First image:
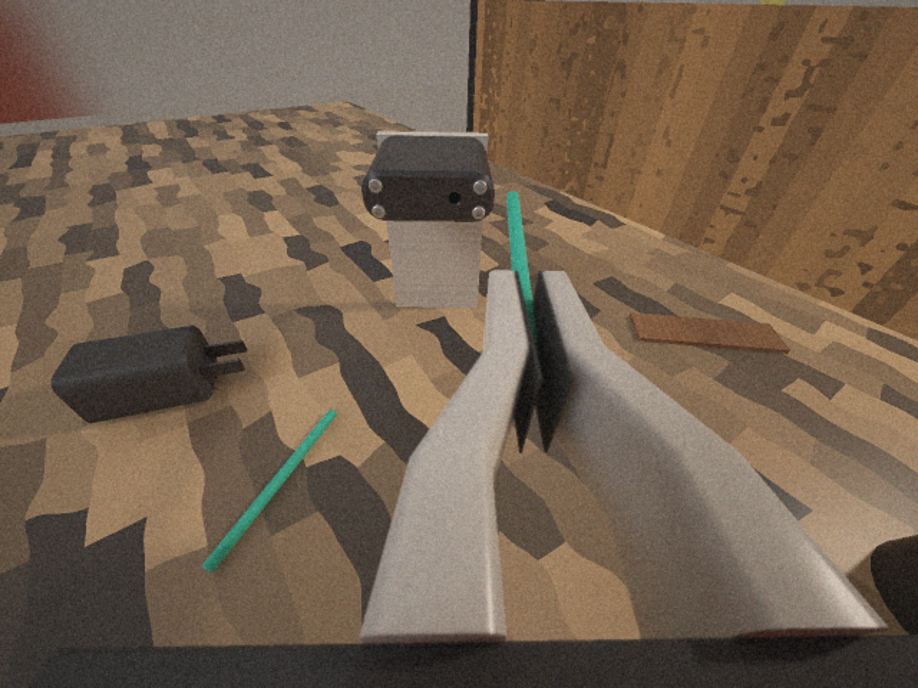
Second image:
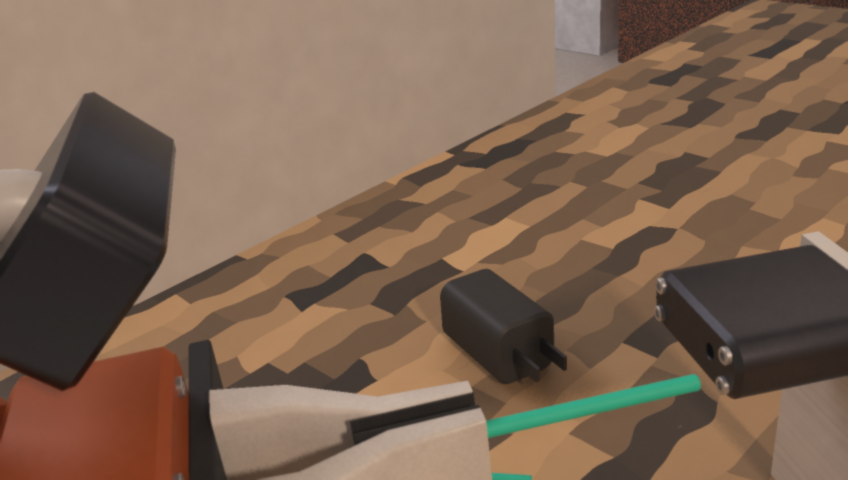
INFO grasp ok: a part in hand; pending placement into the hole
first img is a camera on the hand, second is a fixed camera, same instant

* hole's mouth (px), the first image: (454, 198)
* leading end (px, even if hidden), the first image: (512, 196)
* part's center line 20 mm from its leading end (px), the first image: (515, 229)
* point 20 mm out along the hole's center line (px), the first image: (455, 223)
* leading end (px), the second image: (698, 381)
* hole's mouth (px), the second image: (709, 351)
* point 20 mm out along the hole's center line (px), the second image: (636, 365)
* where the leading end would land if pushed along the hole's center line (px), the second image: (748, 371)
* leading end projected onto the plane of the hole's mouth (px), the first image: (507, 182)
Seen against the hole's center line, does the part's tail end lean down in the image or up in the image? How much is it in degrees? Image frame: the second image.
1° down
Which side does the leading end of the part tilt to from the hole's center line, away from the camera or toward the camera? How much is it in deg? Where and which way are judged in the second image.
6° toward
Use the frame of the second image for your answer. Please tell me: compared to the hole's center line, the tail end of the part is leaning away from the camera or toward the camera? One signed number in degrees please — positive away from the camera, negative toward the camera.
6
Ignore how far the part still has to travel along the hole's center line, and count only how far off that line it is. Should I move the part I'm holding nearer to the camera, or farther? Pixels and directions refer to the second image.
I should move it farther.
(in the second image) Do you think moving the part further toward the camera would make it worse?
Yes
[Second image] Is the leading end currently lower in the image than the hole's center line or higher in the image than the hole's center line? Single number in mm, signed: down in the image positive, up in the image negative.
6.7
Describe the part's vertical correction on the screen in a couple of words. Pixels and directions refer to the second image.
Move it up
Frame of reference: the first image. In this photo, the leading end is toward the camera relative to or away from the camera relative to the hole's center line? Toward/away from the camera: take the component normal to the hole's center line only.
toward
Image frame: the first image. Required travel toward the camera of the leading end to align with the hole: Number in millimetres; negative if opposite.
-1.8
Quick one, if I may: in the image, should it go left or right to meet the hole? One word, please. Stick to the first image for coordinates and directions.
left
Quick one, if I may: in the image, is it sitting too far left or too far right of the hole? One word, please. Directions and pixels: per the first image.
right
